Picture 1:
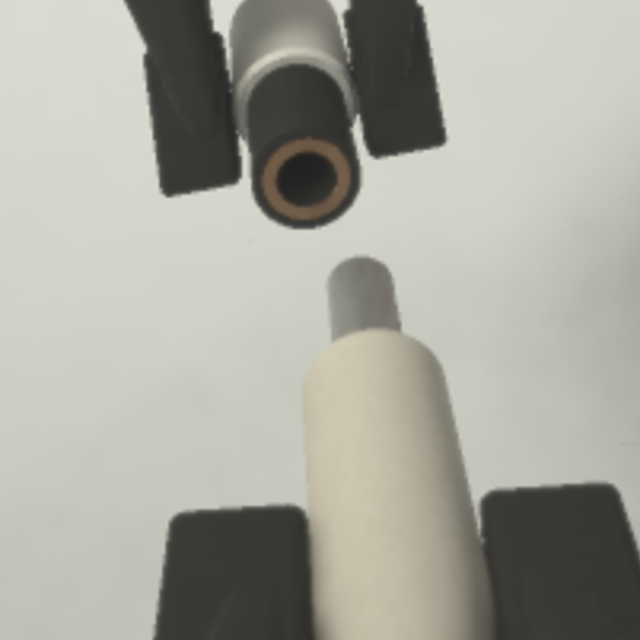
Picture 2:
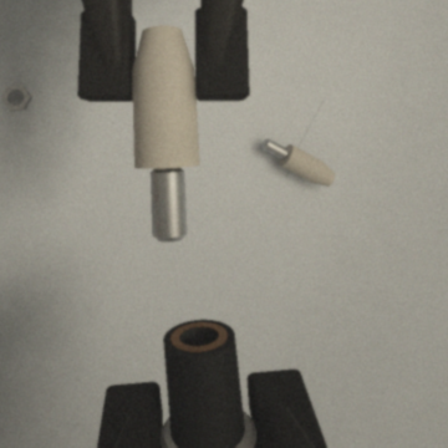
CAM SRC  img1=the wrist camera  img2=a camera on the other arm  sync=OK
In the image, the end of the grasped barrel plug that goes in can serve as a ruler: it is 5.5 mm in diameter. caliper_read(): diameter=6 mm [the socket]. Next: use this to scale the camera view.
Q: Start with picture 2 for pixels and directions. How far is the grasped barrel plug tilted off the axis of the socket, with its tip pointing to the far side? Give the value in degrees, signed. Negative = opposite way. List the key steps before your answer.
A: If it were straight, the grasped barrel plug would be seen about 77° from end-on
It's seen about 78° from end-on
Its rear end leans 78 - 77 = 1° to the far side, so its tip points to the near side
Answer: -1

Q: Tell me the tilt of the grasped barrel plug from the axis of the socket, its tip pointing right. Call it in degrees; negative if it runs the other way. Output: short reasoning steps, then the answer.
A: Tip at (170, 239)
30 mm back along its center line: (162, 51)
If it were straight, that would be at (154, 51)
The difference has a component of 8.6 px right
At about 5.92 px/mm, that's 8.6 / 5.92 = 1.5 mm
Its rear end leans asin(1.5 / 30) = 3° that way, so its tip points left
Answer: -3

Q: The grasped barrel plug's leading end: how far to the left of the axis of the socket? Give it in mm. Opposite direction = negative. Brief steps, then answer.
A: Tip at (170, 239), socket at (199, 336)
Gap along the axis ≈ 14.0 mm
Pushed straight in, it lands at (178, 338)
Its miss has a component of 20.7 px left
Scale that way ≈ 6.7 px/mm
Offset = 20.7 / 6.7 = 3.1 mm
Answer: 3.1
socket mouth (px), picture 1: (306, 179)
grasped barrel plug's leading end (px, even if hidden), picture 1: (359, 278)
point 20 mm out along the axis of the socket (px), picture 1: (331, 342)
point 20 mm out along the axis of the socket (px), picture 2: (186, 197)
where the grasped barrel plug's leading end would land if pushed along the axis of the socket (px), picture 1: (338, 173)

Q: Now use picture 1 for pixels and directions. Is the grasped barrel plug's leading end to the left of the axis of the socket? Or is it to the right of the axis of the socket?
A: right

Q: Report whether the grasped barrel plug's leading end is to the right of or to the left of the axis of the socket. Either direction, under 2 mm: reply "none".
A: right
